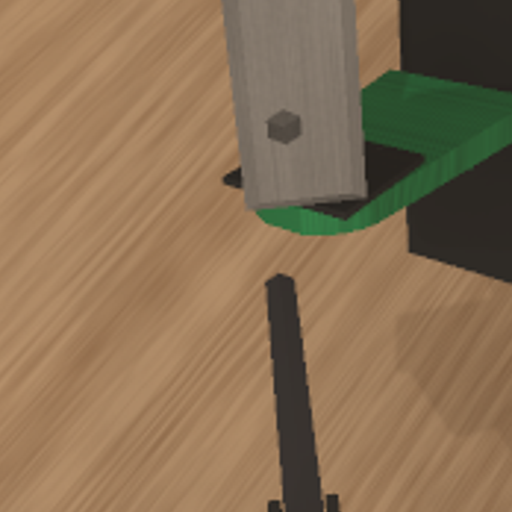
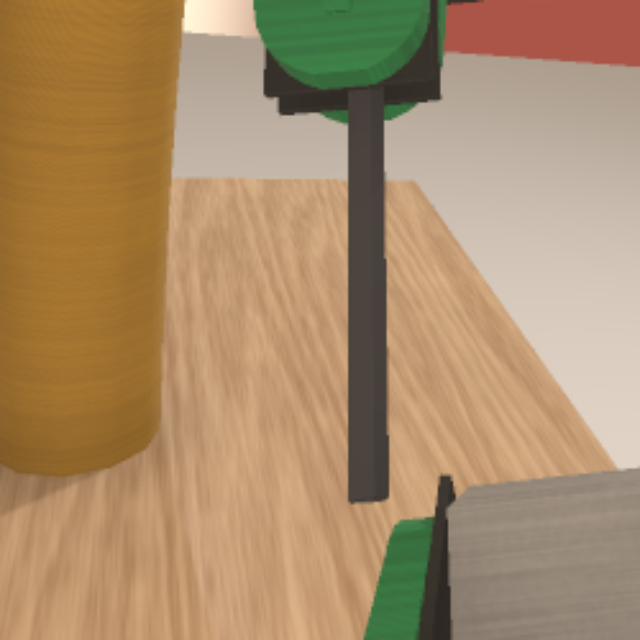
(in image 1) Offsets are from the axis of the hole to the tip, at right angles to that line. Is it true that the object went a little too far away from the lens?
Yes
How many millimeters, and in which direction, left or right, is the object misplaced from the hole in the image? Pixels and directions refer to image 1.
3.3 mm, left
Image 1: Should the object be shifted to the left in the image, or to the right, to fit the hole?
It should be shifted to the right.
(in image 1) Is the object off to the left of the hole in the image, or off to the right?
It's off to the left.
